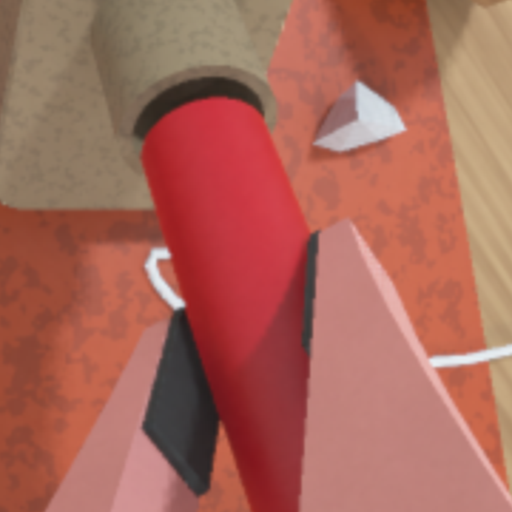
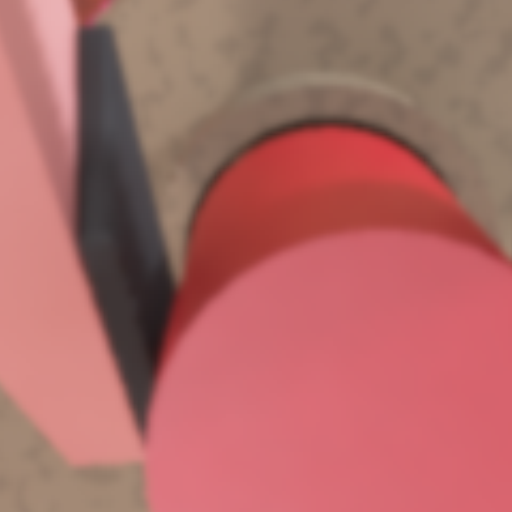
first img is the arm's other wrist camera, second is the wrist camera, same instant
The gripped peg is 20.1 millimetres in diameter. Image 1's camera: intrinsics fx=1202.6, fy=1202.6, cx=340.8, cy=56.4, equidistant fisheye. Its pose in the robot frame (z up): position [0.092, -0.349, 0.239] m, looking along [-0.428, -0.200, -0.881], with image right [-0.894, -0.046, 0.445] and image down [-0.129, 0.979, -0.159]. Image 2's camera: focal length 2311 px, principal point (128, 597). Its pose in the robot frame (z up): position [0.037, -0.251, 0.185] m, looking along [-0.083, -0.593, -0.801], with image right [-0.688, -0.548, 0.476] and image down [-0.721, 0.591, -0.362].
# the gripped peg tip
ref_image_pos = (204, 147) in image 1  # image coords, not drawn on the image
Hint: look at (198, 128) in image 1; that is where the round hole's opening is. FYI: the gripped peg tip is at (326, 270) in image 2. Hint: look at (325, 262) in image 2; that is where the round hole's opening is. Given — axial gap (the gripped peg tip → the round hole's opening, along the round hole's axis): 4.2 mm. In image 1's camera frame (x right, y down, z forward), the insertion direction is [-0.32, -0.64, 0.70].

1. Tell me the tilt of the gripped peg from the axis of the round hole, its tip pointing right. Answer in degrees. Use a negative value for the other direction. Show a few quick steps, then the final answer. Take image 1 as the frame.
Tip at (204, 147)
30 mm back along its center line: (259, 298)
If it were straight, that would be at (259, 298)
The difference has a component of 0.2 px right
At about 7.31 px/mm, that's 0.2 / 7.31 = 0.0 mm
Its rear end leans asin(0.0 / 30) = 0° that way
Final answer: 0

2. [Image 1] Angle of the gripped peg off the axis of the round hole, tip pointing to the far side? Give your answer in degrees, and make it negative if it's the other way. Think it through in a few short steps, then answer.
Tip at (204, 147)
30 mm back along its center line: (259, 298)
If it were straight, that would be at (259, 298)
The difference has a component of 0.1 px to the far side
At about 4.21 px/mm, that's 0.1 / 4.21 = 0.0 mm
Its rear end leans asin(0.0 / 30) = 0° that way
Final answer: 0
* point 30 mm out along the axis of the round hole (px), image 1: (250, 275)
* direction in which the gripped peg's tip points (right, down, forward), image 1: [-0.32, -0.64, 0.70]
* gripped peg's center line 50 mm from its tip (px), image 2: (357, 389)
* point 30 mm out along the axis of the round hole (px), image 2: (341, 320)
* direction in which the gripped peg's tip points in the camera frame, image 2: [0.05, -0.26, 0.96]
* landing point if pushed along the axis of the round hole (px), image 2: (324, 263)
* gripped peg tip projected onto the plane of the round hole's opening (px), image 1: (198, 128)
